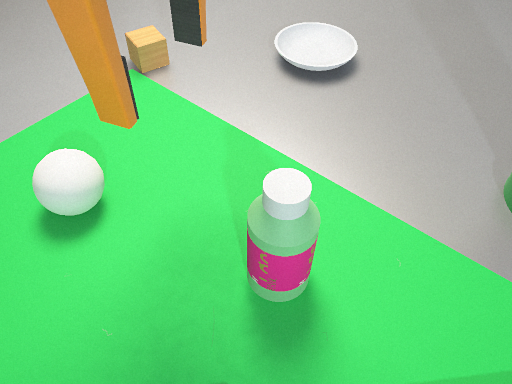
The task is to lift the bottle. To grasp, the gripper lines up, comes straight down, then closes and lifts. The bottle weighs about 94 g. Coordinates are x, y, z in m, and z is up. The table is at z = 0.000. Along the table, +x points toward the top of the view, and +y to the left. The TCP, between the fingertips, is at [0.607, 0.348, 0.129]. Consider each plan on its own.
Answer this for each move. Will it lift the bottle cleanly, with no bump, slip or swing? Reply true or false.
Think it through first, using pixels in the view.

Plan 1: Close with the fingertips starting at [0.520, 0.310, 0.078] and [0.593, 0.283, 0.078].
Open fingertips: [217, 244] and [265, 154]
Their height above the table: 0.078 m
Way in: clear.
Between the pads: nothing. They close 0.001 m to the side of it.
Answer: false

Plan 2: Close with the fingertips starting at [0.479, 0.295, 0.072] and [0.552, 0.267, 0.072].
Open fingertips: [243, 317] and [290, 207]
Their height above the table: 0.072 m
Way in: a finger hits the bottle at [278, 176].
Answer: false

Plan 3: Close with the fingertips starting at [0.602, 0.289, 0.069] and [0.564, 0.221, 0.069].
Open fingertips: [255, 154] and [361, 197]
Their height above the table: 0.069 m
Way in: clear.
Between the pads: nothing. They close 0.007 m to the side of it.
Answer: false
